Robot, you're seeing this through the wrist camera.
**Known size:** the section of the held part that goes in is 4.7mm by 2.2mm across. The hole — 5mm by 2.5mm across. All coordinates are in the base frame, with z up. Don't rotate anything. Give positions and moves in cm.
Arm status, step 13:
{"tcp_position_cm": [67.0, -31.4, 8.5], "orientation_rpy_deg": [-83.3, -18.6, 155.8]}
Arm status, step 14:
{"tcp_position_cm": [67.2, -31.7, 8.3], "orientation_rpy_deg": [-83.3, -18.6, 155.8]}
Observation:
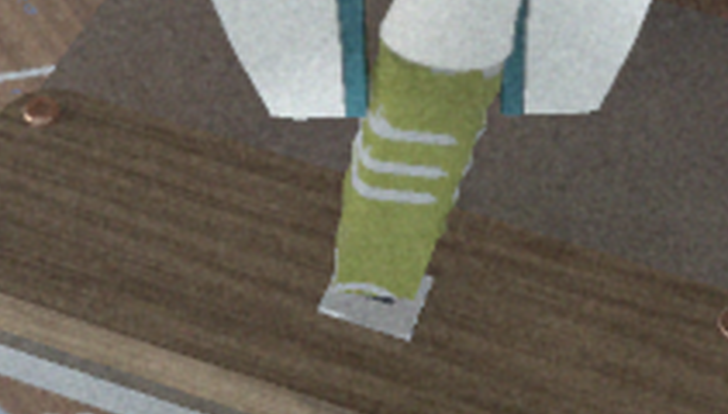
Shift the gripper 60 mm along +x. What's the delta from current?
[6.0, 0.0, 0.0]
